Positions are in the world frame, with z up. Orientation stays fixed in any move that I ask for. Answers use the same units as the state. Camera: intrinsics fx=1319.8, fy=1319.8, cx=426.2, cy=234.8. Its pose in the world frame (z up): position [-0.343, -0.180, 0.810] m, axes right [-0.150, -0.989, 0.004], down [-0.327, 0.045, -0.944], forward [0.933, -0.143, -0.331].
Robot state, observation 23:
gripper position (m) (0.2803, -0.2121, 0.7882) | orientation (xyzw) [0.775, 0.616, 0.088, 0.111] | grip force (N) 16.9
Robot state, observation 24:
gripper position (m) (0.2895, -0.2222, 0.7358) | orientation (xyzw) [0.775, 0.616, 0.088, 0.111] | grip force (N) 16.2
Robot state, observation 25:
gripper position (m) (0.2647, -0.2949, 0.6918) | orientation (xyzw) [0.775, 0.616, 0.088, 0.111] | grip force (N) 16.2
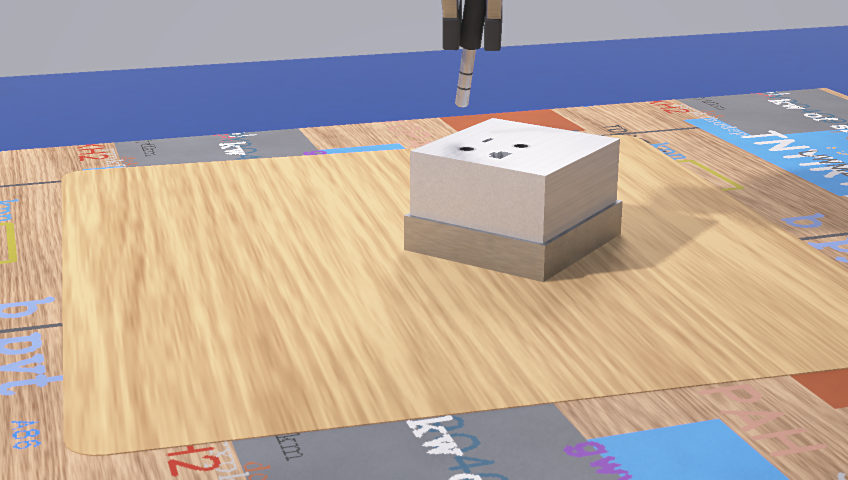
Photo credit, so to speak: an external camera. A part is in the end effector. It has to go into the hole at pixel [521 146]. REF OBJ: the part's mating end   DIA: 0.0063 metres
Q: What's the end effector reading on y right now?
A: -0.2949

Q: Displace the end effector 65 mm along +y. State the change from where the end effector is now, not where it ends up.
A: (0.0000, 0.0650, 0.0000)
